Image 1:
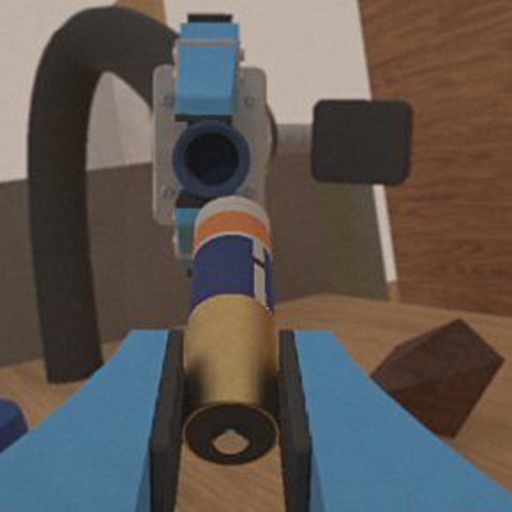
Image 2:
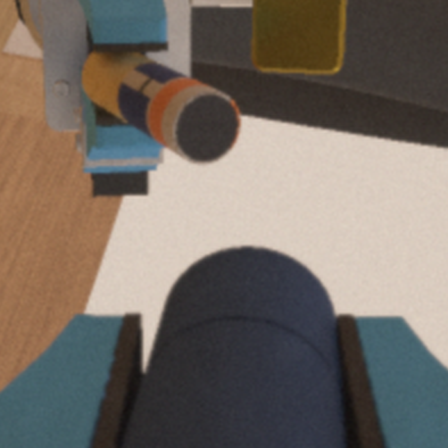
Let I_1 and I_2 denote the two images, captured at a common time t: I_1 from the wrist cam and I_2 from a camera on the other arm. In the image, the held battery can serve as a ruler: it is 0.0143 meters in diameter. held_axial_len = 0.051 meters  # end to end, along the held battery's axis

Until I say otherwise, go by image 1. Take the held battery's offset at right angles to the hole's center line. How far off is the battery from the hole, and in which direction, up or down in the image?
11.2 mm down

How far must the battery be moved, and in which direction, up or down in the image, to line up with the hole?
11.2 mm up

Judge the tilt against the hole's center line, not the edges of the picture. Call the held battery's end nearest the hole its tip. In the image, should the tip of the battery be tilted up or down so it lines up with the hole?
down

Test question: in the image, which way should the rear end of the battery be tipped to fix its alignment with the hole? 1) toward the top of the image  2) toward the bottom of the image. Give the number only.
1
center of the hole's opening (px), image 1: (211, 159)
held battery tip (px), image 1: (232, 225)
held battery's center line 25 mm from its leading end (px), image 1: (231, 315)
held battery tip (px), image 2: (207, 128)
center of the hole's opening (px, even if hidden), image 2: (249, 326)
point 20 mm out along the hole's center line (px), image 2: (255, 263)
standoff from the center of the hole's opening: 70.0 mm
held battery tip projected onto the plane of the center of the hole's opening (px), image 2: (158, 279)
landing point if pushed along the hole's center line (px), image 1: (232, 199)

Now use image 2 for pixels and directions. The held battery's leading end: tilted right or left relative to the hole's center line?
right

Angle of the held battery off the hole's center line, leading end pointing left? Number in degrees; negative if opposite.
-30
